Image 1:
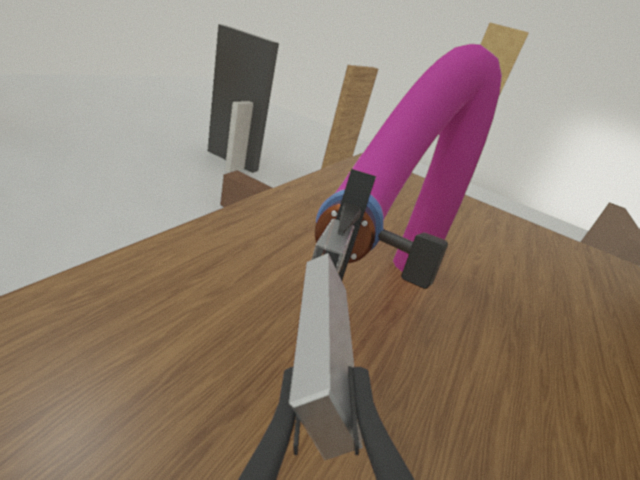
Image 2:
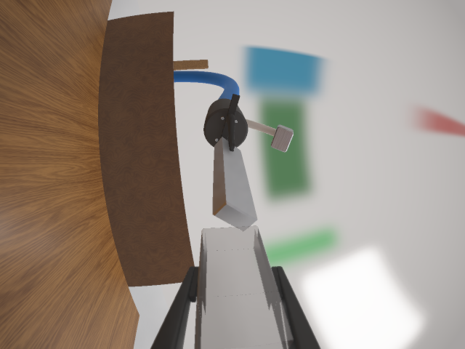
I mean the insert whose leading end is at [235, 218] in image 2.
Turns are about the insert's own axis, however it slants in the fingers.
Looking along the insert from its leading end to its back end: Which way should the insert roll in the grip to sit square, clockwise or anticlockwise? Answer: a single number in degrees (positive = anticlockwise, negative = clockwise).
+24
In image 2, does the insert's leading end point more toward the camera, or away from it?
toward
